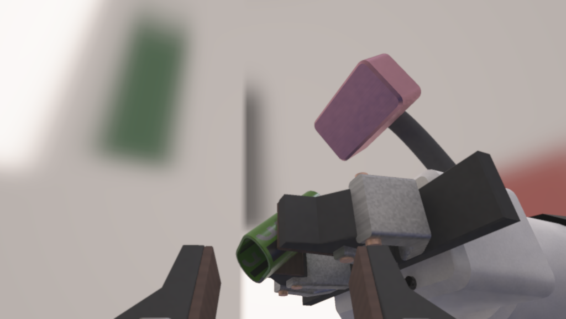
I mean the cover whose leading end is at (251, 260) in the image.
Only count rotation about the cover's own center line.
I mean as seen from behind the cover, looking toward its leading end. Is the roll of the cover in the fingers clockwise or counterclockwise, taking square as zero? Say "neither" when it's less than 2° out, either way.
Clockwise

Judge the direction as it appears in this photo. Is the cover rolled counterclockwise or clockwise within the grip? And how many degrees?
7° counterclockwise
